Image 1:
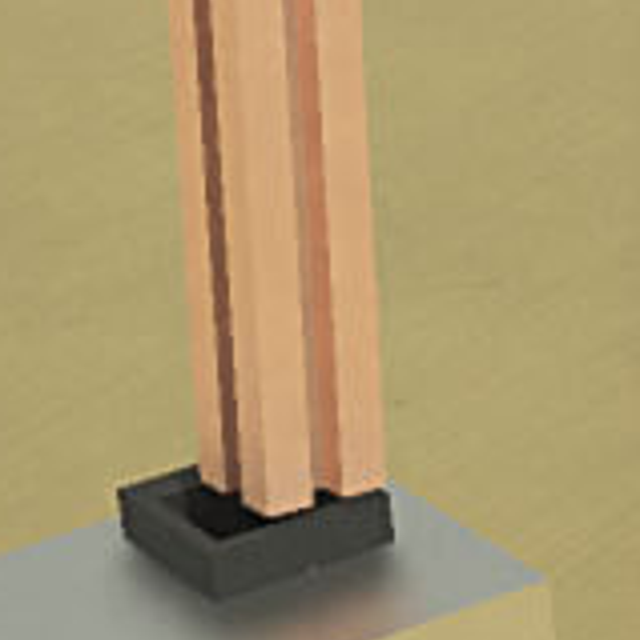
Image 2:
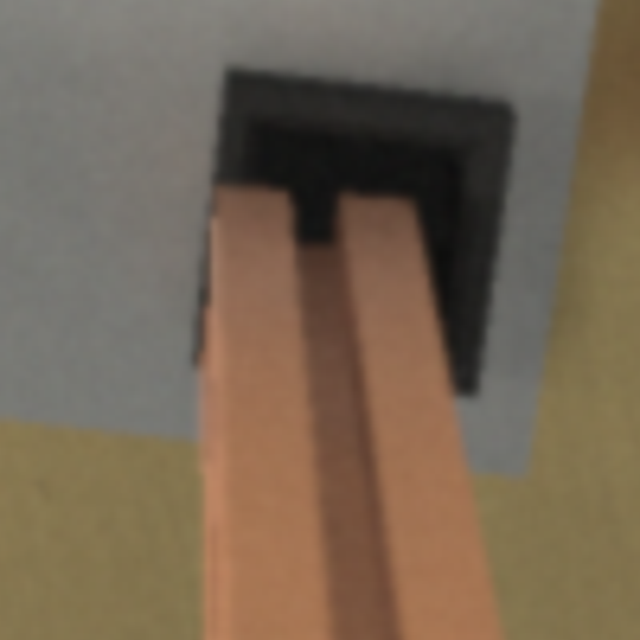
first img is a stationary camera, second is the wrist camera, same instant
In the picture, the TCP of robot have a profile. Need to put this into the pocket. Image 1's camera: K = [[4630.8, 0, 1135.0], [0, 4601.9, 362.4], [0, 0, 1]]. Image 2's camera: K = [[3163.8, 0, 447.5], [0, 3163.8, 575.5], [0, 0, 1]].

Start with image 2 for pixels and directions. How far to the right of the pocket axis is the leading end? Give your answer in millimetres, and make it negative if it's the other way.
-3.7
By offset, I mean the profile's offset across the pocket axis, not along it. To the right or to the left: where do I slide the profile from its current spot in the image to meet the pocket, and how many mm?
To the right, 3.7 mm
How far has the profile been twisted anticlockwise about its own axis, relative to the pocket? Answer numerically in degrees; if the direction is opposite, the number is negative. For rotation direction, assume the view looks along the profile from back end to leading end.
+2
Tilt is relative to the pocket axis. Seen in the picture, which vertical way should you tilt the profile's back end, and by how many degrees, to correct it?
Up, 5°
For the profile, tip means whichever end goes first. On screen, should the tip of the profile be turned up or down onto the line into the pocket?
down
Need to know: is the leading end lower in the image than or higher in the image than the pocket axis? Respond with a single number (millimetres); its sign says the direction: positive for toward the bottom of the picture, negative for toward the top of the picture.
+3.1
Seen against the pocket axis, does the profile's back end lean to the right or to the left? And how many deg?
Right, 1°
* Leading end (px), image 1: [293, 482]
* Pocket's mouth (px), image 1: [252, 491]
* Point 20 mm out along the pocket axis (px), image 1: [230, 329]
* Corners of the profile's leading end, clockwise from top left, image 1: [200, 479], [316, 449], [386, 485], [268, 516]
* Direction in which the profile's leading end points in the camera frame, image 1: [0.00, 0.94, 0.33]
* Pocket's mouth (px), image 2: [353, 243]
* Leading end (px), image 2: [305, 286]
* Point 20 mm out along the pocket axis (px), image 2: [359, 309]
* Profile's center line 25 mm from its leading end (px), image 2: [318, 407]
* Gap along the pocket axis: 1.1 mm
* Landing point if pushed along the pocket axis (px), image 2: [305, 283]
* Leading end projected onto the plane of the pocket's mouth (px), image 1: [294, 491]
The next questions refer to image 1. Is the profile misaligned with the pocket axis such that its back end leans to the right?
Yes
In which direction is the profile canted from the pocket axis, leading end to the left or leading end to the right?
Left
